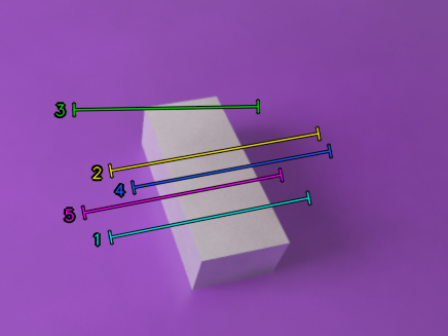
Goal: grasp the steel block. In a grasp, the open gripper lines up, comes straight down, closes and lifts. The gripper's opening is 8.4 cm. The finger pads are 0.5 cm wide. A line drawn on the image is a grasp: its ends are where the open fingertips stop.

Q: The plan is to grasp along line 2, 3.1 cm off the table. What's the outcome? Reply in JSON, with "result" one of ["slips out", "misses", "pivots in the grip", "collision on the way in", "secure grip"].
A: {"result": "misses"}
